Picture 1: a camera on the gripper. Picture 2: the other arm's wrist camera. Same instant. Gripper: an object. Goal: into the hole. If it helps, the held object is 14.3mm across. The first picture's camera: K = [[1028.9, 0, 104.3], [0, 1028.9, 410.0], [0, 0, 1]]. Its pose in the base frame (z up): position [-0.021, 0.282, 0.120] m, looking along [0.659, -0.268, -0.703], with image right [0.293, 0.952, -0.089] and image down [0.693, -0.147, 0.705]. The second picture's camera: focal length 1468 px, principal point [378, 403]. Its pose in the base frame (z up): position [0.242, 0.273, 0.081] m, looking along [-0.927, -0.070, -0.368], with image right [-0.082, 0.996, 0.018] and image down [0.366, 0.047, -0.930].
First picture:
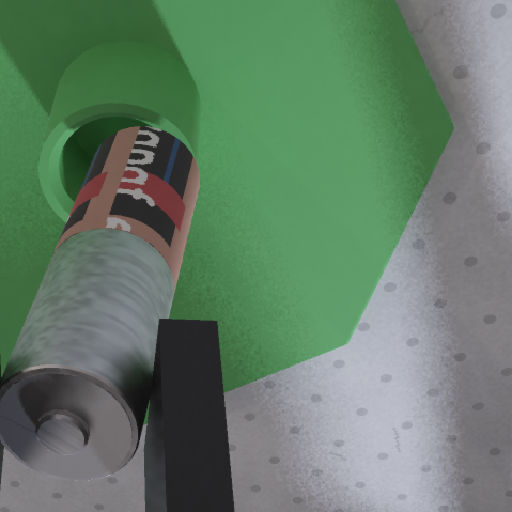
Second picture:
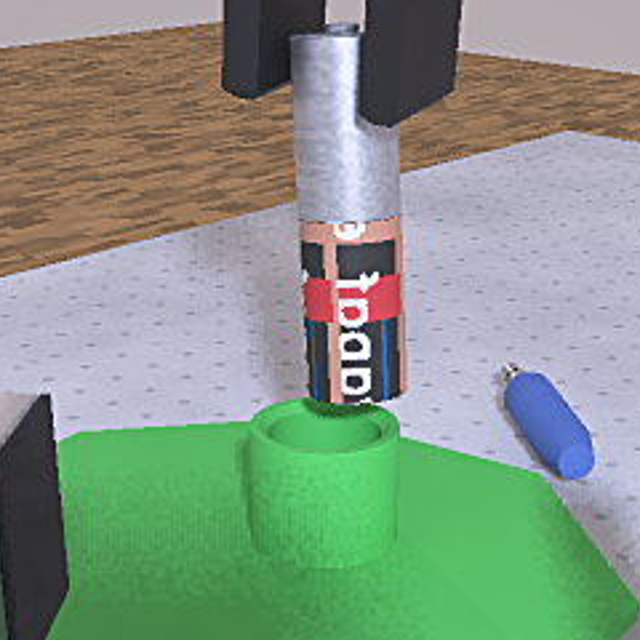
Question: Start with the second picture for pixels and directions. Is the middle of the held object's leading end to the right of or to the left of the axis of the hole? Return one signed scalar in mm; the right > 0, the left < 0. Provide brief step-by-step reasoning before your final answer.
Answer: Tip at [357, 392], hole at [324, 424]
Gap along the axis ≈ 4.4 mm
Pushed straight in, it lands at [357, 421]
Its miss has a component of 32.6 px to the right
Scale that way ≈ 6.95 px/mm
Offset = 32.6 / 6.95 = 4.7 mm
Answer: 4.7

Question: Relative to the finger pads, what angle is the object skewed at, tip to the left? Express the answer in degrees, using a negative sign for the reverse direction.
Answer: -10

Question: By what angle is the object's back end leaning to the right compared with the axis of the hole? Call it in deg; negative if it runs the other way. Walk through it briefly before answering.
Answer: Tip at [357, 392]
50 mm back along its center line: [341, 33]
If it were straight, that would be at [362, 36]
The difference has a component of 20.5 px to the left
At about 7.56 px/mm, that's 20.5 / 7.56 = 2.7 mm
Its back end leans asin(2.7 / 50) = 3° that way, so its tip points to the right
Answer: -3

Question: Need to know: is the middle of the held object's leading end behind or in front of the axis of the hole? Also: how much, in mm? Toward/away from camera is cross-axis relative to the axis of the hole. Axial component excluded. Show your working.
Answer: The second picture: tip at [357, 392], hole at [324, 424]
The first picture: tip at [145, 177], hole at [117, 176]
Let g be the gap along the axis, d the offset away from the second picture's camera, and s the offset to the right in the second picture
s ≈ 4.7 mm
In the second picture it looks 4.5 mm out along the axis: 0.92 g + 0.38 d = 4.5
In the first picture it looks -0.4 mm out along the axis: 0.54 g - 0.73 d - 0.42 s = -0.4
Solving: g = 4.4 mm, d = 1.1 mm
Answer: 1.1 mm behind

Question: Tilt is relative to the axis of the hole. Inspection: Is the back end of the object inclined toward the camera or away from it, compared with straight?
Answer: The back end is inclined 6° away from the camera.

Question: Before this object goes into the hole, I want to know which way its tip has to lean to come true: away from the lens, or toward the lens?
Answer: Away from the lens
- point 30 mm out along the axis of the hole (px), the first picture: [96, 319]
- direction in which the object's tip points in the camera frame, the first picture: [0.18, -0.64, 0.75]
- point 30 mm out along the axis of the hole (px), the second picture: [325, 220]
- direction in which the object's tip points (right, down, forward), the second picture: [0.04, 0.96, 0.26]
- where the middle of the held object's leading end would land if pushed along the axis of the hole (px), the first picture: [147, 158]

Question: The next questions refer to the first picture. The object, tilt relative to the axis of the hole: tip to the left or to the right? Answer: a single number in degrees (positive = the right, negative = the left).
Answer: 6

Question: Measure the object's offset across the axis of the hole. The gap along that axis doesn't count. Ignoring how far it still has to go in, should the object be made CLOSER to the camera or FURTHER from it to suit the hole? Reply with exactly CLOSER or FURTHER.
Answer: FURTHER
